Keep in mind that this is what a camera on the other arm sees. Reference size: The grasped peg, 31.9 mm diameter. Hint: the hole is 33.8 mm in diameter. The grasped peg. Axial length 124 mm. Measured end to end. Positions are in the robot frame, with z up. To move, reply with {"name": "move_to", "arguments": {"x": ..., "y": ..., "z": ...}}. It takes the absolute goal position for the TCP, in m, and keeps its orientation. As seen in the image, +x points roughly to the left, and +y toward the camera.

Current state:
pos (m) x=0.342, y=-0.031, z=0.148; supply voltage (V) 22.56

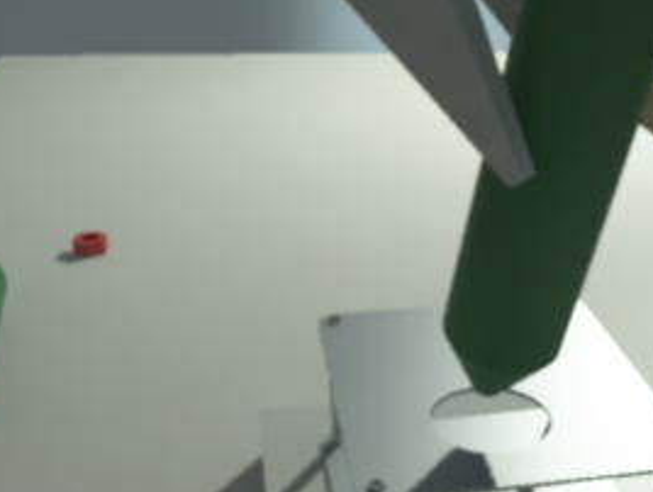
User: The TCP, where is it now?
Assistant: x=0.342, y=-0.031, z=0.148

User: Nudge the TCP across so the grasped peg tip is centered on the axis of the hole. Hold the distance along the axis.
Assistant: {"name": "move_to", "arguments": {"x": 0.340, "y": -0.031, "z": 0.148}}

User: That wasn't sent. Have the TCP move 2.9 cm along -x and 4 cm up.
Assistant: {"name": "move_to", "arguments": {"x": 0.313, "y": -0.031, "z": 0.188}}
